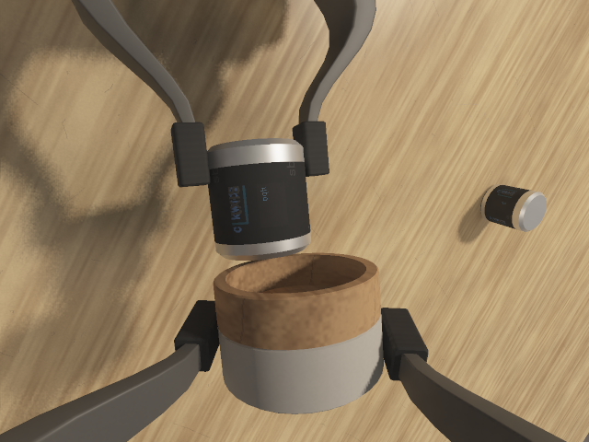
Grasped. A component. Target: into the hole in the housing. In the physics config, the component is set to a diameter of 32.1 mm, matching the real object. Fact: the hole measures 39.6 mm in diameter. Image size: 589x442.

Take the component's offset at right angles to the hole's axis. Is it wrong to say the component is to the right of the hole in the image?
Yes

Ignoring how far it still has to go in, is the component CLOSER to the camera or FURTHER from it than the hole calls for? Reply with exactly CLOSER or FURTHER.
FURTHER

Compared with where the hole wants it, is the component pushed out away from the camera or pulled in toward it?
Pushed out

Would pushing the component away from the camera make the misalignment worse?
Yes
